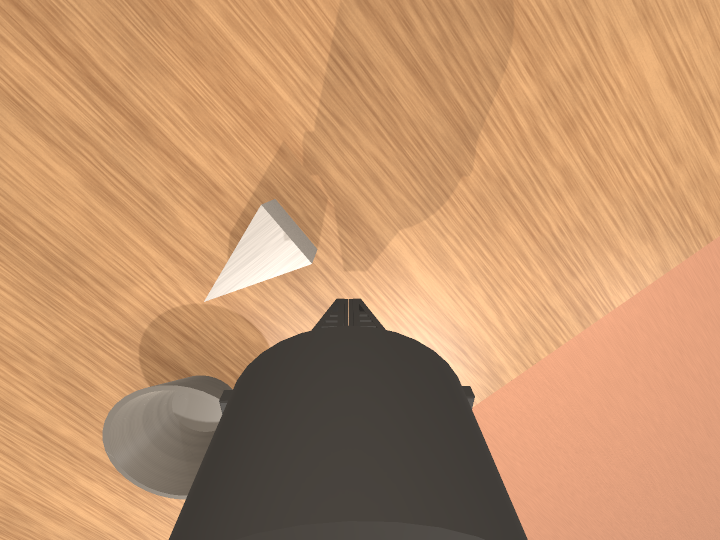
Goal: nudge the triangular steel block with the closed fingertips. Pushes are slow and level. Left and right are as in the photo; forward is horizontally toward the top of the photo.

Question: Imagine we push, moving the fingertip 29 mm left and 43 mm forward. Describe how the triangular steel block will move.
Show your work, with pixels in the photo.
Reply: The push goes from (348, 303) to (294, 231).
In the photo, it goes mostly up.
The center of mass is at (266, 250).
The push's line passes right of the center of mass.
Pushing up, right of the center of mass, turns it counterclockwise.
Answer: It slides, and turns counterclockwise by about 40° (seen from above).

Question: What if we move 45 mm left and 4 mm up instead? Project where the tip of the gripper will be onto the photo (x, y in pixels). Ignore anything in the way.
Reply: (268, 307)

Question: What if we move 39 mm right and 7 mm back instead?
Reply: (414, 312)

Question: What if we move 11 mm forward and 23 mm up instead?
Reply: (348, 302)
